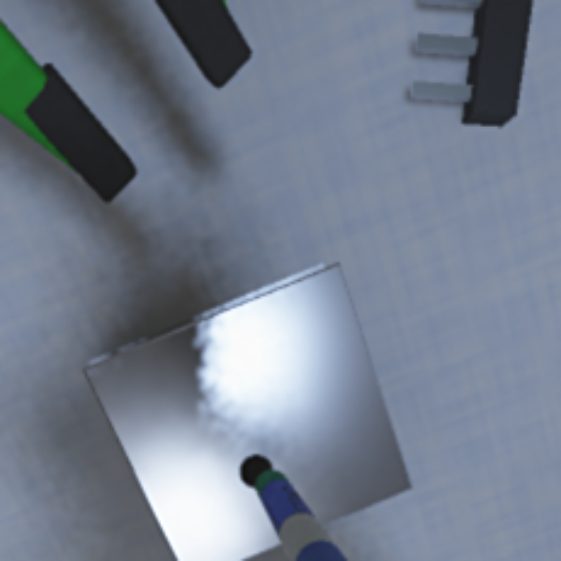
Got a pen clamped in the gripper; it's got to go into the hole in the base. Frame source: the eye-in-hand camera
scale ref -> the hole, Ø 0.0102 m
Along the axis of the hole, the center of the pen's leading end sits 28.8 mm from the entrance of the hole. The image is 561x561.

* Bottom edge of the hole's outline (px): (256,487)
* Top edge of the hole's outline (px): (256,456)
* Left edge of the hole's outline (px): (240,472)
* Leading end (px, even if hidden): (271,485)
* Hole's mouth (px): (256,471)
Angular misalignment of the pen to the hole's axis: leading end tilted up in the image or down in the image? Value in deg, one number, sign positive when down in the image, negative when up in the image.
-2
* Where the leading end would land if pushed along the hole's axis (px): (261,467)
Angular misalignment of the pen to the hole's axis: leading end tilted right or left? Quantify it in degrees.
Left, 2 deg
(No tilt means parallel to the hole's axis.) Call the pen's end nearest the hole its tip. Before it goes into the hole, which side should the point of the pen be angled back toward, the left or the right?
It should be angled back toward the right.
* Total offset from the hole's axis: 2.3 mm
